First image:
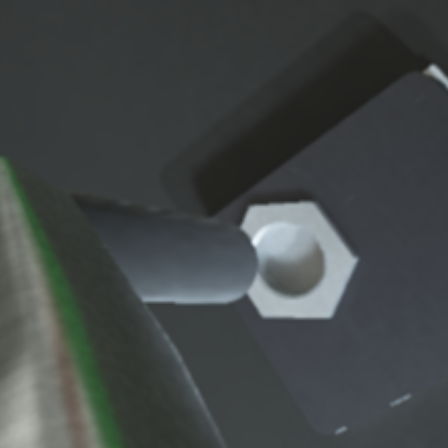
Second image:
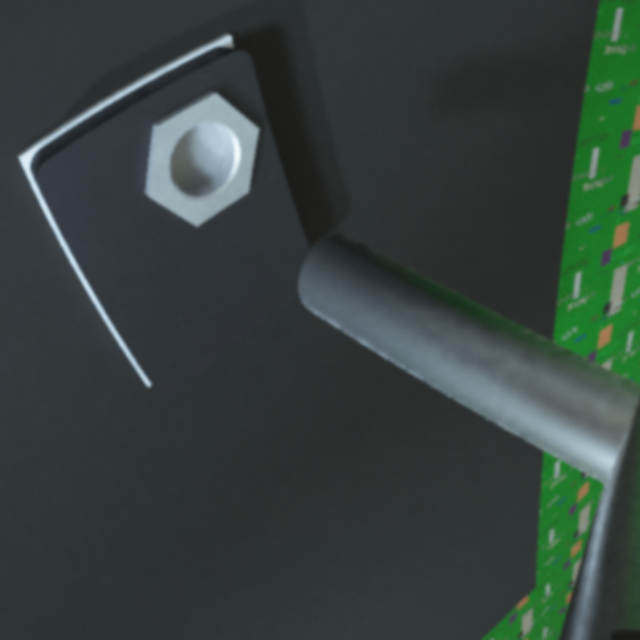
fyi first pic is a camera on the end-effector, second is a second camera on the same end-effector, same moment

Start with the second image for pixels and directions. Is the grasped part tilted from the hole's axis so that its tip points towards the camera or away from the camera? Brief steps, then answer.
Tip at [329, 273]
50 mm back along its center line: [490, 364]
If it were straight, that would be at [472, 363]
The difference has a component of 17.5 px away from the camera
At about 2.8 px/mm, that's 17.5 / 2.8 = 6.2 mm
Its tail end leans asin(6.2 / 50) = 7° that way, so its tip points towards the camera
Answer: towards
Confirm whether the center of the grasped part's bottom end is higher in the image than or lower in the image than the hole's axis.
lower
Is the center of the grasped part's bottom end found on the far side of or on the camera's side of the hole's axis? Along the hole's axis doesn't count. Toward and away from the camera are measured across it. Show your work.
The second image: tip at [329, 273], hole at [204, 161]
The first image: tip at [219, 261], hole at [287, 260]
Let g be the gap along the axis, d the offset away from the second image's camera, and s the offset downward in the second image
s ≈ 6.9 mm
In the second image it looks 40.1 mm out along the axis: 0.45 g + 0.89 d - 0.03 s = 40.1
In the first image it looks 15.4 mm out along the axis: 0.37 g - 0.59 d - 0.72 s = 15.4
Solving: g = 70.5 mm, d = 9.7 mm
Answer: far side
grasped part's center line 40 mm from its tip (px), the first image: [137, 252]
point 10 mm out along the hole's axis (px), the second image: [216, 168]
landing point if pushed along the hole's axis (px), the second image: [214, 195]
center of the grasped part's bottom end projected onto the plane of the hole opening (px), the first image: [319, 242]
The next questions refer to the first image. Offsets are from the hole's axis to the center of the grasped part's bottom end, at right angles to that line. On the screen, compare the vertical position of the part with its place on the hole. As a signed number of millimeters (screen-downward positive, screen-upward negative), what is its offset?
-3.4 mm
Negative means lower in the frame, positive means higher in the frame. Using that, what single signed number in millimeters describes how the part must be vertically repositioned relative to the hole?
-3.4 mm
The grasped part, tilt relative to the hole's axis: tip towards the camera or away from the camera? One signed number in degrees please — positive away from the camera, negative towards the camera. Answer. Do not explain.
3
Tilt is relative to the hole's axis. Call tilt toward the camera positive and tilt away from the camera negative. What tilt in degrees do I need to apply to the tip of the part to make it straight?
+3°
